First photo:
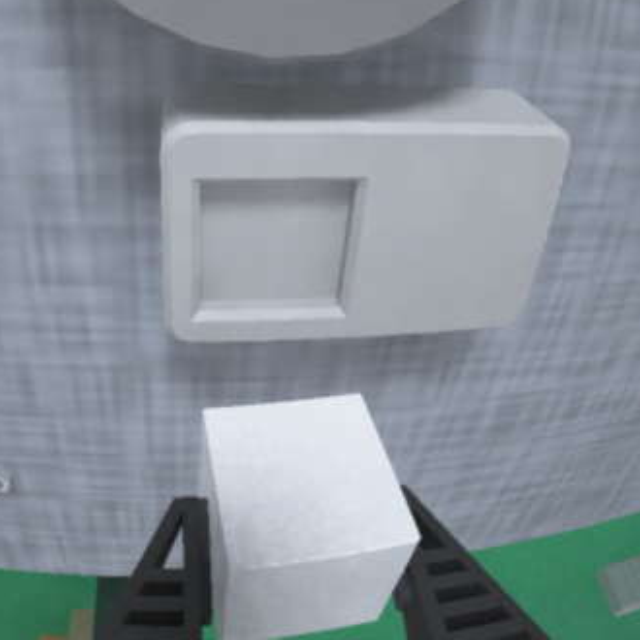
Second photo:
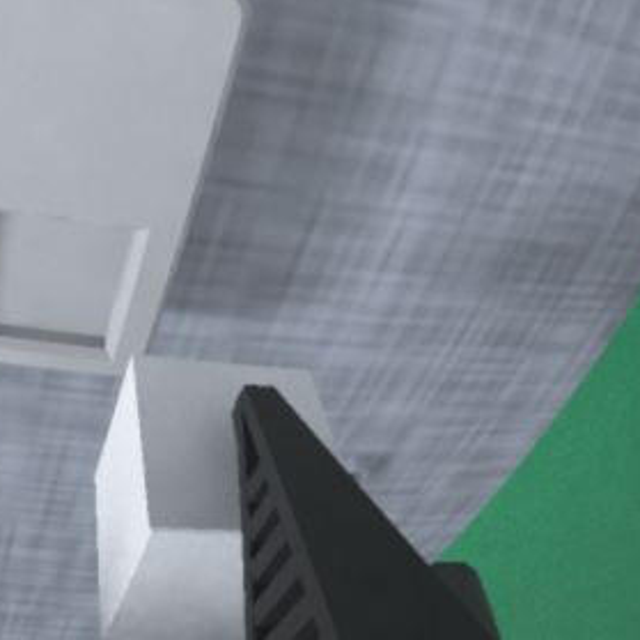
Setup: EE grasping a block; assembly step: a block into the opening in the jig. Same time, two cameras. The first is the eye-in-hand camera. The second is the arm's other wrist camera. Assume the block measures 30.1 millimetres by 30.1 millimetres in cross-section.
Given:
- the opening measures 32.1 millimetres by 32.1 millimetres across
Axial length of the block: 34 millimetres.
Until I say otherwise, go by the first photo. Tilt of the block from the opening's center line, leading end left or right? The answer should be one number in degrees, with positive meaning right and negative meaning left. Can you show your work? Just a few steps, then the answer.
Leading end at (275, 451)
30 mm back along its center line: (308, 578)
If it were straight, that would be at (293, 581)
The difference has a component of 15.2 px right
At about 5.9 px/mm, that's 15.2 / 5.9 = 2.6 mm
Its tail end leans asin(2.6 / 30) = 5° that way, so its leading end points left
Answer: -5

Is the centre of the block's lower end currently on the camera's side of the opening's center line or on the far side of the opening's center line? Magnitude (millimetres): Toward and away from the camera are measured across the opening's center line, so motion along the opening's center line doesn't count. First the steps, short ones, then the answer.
The first photo: leading end at (275, 451), opening at (276, 254)
The second photo: leading end at (198, 425), opening at (40, 289)
Let g be the gap along the axis, d the offset away from the first photo's camera, and s the offset to the right in the first photo
s ≈ -7.5 mm
In the first photo it looks 39.0 mm out along the axis: 0.56 g + 0.83 d + 0.04 s = 39.0
In the second photo it looks 22.5 mm out along the axis: 0.66 g - 0.09 d - 0.75 s = 22.5
Solving: g = 29.3 mm, d = 27.6 mm
Answer: 27.6 mm to the far side

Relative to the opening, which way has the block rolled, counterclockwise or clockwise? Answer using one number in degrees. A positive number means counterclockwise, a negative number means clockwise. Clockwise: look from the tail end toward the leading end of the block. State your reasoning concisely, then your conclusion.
Across its leading end, its midline runs from (202, 458) to (344, 443)
Matched to the opening, that would run from (202, 458) to (344, 442)
So it's rolled about 1° clockwise
Answer: -1
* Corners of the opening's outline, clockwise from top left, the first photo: (200, 186), (359, 185), (340, 311), (199, 315)
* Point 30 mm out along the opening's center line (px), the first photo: (298, 348)
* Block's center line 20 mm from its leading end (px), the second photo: (214, 516)
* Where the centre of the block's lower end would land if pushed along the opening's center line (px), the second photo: (180, 311)
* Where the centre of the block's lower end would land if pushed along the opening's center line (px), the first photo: (261, 355)
